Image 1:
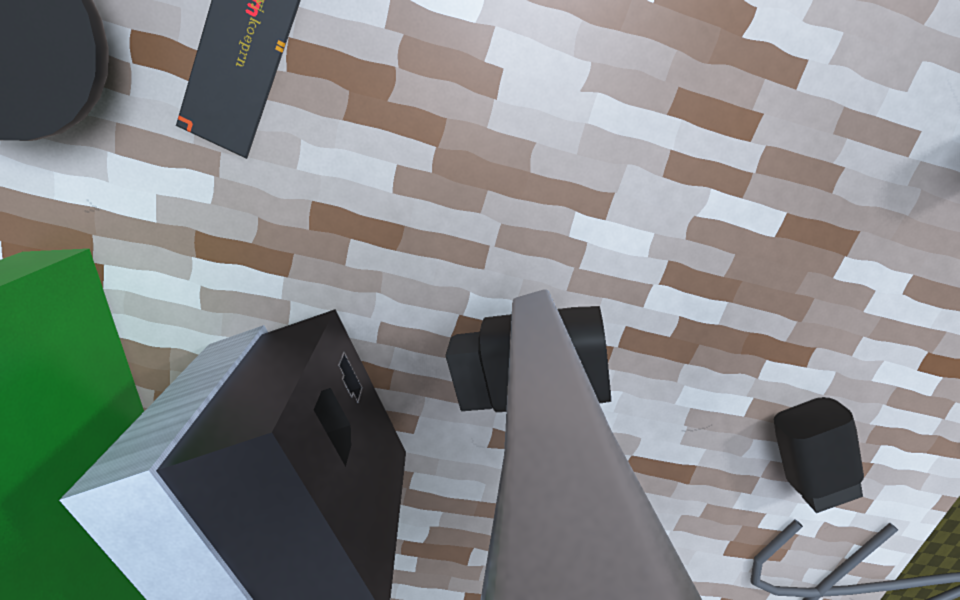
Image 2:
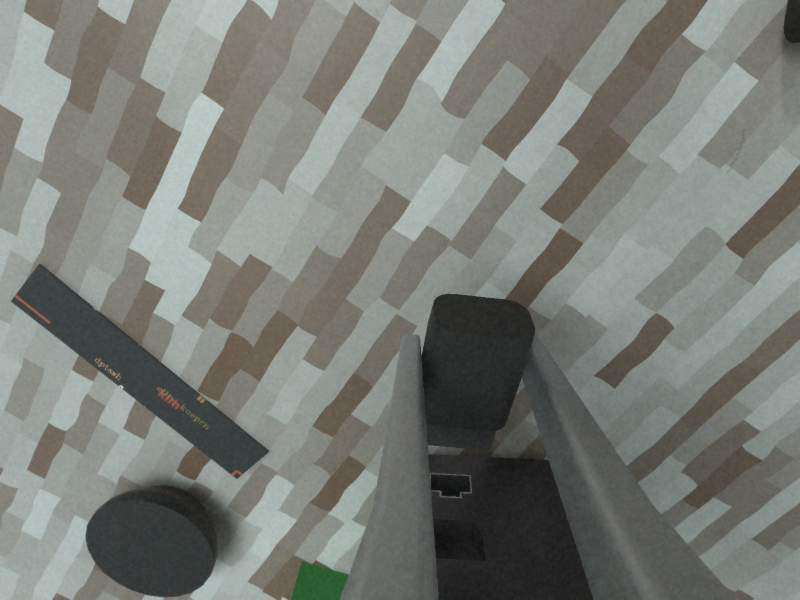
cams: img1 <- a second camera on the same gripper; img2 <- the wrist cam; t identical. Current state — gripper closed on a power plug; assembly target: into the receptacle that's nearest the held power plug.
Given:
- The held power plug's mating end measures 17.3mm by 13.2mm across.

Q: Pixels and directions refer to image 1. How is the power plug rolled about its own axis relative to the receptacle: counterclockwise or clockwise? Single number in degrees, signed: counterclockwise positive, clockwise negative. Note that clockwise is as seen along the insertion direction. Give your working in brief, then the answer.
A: Across its leading end, its midline runs from (449, 339) to (464, 394)
Matched to the receptacle, that would run from (449, 338) to (463, 396)
So it's rolled about 4° counterclockwise
Answer: 4
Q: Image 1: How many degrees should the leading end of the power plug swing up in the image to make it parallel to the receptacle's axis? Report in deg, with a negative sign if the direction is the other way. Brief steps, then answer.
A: Leading end at (456, 368)
30 mm back along its center line: (575, 356)
If it were straight, that would be at (569, 330)
The difference has a component of 26.5 px down in the image
At about 4.08 px/mm, that's 26.5 / 4.08 = 6.5 mm
Its tail end leans asin(6.5 / 30) = 13° that way, so its leading end points up in the image
Answer: -13
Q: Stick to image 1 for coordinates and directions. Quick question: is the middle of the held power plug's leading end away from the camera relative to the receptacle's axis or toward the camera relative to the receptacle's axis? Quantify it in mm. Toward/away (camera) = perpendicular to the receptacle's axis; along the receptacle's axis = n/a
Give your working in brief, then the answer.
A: Image 1: leading end at (456, 368), receptacle at (335, 422)
Image 2: leading end at (454, 428), receptacle at (451, 538)
Let g be the gap along the axis, d the offset away from image 1's camera, and s the offset downward in image 1
s ≈ -3.3 mm
In image 1 it looks 31.7 mm out along the axis: 0.92 g + 0.38 d + 0.01 s = 31.7
In image 2 it looks -0.7 mm across the axis (right is positive): 0.44 d + 0.9 s = -0.7
Solving: g = 32.4 mm, d = 5.2 mm
Answer: 5.2 mm away
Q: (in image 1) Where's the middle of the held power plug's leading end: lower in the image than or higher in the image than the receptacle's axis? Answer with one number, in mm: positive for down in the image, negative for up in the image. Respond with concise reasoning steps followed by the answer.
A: Leading end at (456, 368), receptacle at (335, 422)
Gap along the axis ≈ 32.2 mm
Pushed straight in, it lands at (339, 407)
Its miss has a component of 13.1 px up in the image
Scale that way ≈ 3.98 px/mm
Offset = 13.1 / 3.98 = 3.3 mm
Answer: -3.3
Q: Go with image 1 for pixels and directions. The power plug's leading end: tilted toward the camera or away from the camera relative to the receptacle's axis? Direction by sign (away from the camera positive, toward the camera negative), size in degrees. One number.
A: 6
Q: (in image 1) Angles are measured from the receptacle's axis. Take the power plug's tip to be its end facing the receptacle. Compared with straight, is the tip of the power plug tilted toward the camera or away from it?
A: The tip is tilted 6° away from the camera.
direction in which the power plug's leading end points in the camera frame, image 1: [-0.97, 0.12, 0.19]
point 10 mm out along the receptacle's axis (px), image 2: (452, 510)
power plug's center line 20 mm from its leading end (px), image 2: (468, 372)
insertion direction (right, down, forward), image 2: [0.00, 0.93, 0.38]
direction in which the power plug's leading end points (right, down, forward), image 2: [-0.12, 0.82, 0.56]
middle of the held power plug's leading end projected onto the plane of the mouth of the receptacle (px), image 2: (449, 521)
